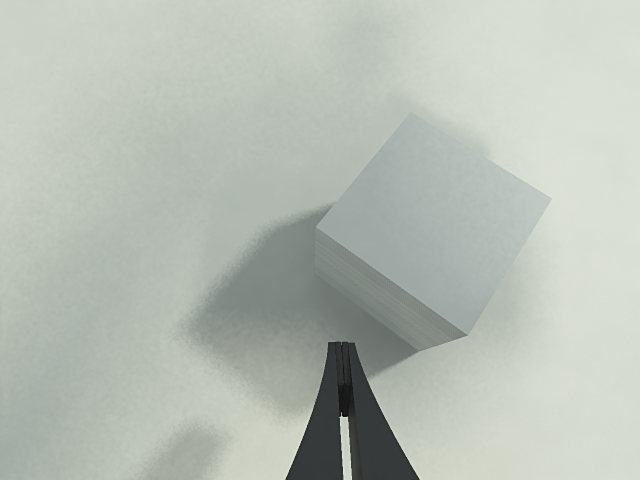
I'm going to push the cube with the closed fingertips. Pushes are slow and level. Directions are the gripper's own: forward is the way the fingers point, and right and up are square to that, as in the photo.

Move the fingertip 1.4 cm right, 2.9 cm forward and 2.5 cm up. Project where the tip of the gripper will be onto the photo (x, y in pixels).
(377, 249)

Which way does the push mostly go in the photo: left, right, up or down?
up

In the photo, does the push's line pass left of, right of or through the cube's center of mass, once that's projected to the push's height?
Left of it

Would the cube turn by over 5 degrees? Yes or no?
Yes
